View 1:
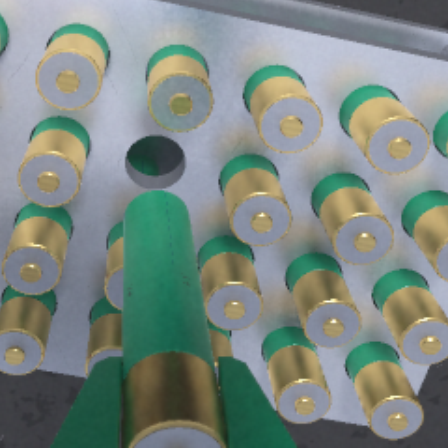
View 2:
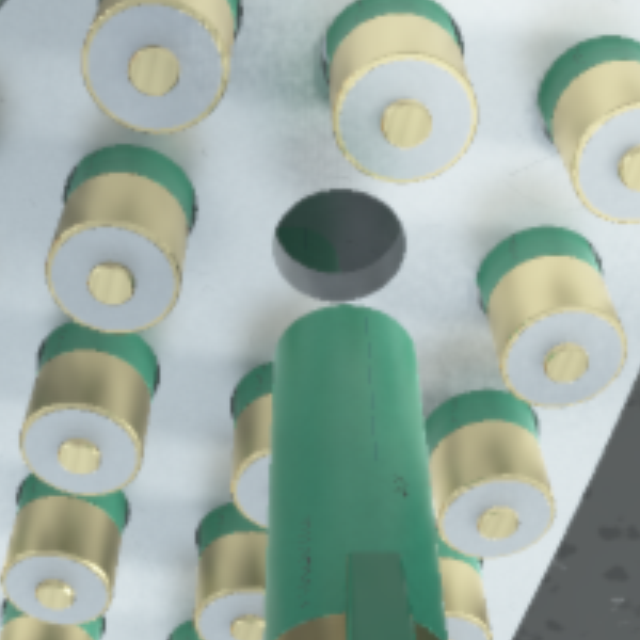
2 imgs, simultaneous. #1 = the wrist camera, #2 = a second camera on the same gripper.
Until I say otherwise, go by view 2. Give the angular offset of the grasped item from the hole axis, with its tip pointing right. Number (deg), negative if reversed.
1

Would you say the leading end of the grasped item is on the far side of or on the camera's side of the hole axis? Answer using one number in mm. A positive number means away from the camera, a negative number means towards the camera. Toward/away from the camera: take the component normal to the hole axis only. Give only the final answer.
0.0

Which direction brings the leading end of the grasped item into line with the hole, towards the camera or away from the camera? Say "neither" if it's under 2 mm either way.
neither

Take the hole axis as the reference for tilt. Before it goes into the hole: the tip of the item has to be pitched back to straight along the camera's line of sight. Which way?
Away from the lens

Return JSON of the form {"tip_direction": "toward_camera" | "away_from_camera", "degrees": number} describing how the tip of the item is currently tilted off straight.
{"tip_direction": "toward_camera", "degrees": 2}
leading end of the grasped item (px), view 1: (156, 217)
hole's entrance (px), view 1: (155, 162)
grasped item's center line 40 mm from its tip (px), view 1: (170, 392)
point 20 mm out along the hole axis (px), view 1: (156, 211)
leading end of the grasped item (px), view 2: (344, 358)
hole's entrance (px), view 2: (339, 246)
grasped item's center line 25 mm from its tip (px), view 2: (351, 536)
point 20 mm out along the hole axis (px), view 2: (346, 347)
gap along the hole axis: 21.9 mm
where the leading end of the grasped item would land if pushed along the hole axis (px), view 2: (337, 246)
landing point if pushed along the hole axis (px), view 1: (155, 163)
